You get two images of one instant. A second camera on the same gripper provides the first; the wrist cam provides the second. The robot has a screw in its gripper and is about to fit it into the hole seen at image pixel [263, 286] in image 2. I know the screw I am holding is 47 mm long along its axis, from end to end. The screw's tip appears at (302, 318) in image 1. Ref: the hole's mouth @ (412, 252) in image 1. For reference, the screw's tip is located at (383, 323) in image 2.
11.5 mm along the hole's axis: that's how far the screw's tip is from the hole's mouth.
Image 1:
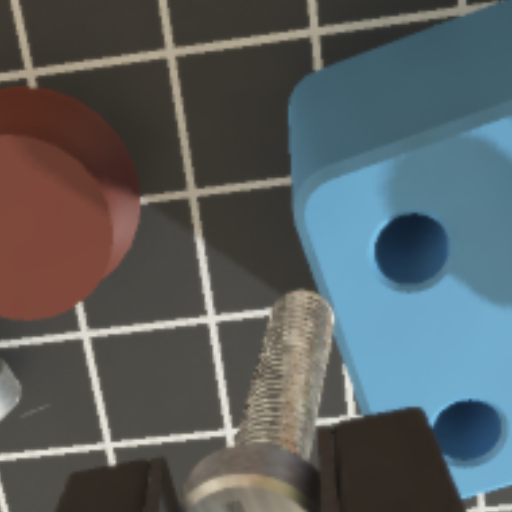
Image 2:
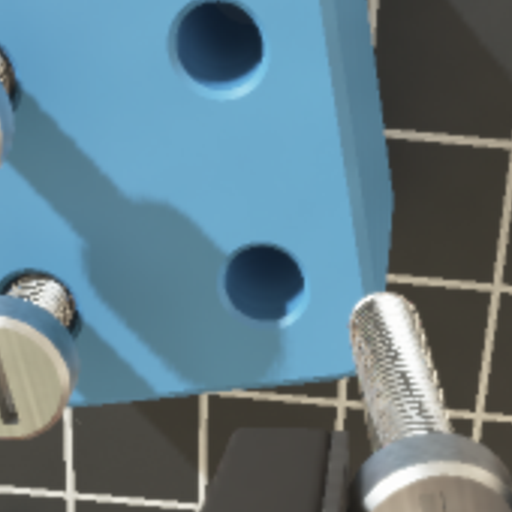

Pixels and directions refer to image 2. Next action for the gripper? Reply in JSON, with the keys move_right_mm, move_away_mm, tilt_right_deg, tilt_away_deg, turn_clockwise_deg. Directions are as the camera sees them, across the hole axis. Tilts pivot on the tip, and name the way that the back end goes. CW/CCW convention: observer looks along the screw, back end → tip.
{"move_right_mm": -14.1, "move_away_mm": 3.3, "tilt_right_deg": -7, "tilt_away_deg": 3, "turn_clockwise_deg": 0}
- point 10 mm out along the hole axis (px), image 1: (419, 282)
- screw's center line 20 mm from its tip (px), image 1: (283, 401)
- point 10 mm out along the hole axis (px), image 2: (254, 323)
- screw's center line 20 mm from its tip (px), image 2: (403, 404)
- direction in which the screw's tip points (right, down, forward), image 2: [-0.09, -0.54, 0.84]
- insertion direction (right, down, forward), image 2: [0.04, -0.56, 0.83]
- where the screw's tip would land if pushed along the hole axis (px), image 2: (386, 281)
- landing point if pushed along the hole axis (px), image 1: (300, 281)
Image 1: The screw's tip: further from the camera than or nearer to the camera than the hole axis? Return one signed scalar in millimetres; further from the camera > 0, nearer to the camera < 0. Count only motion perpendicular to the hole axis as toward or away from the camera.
1.3
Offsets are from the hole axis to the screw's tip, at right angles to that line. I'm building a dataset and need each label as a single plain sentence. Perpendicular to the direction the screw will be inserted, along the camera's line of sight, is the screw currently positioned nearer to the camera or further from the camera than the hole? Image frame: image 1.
It is positioned further from the camera.
